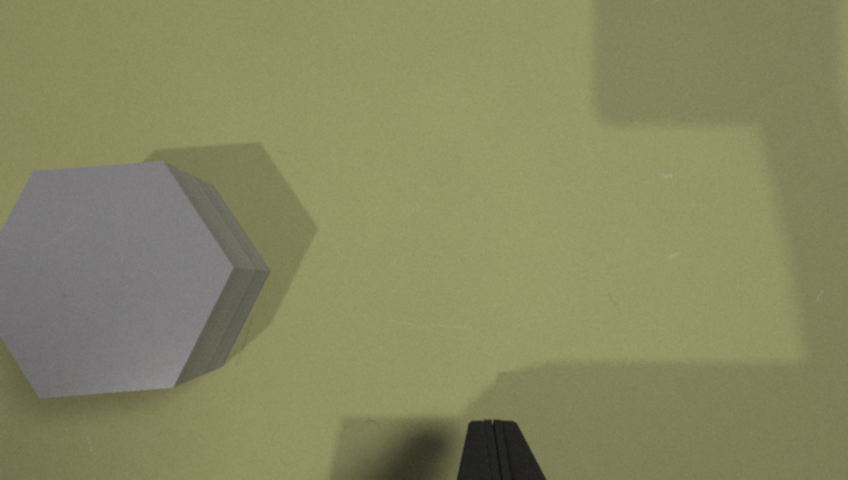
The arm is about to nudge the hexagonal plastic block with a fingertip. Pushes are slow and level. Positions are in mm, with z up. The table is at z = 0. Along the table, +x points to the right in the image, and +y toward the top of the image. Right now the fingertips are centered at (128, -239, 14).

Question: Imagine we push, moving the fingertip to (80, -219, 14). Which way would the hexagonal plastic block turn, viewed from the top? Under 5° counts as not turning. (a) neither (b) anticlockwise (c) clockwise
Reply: a

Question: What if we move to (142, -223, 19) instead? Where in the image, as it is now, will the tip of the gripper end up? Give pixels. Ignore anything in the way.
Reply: (583, 333)
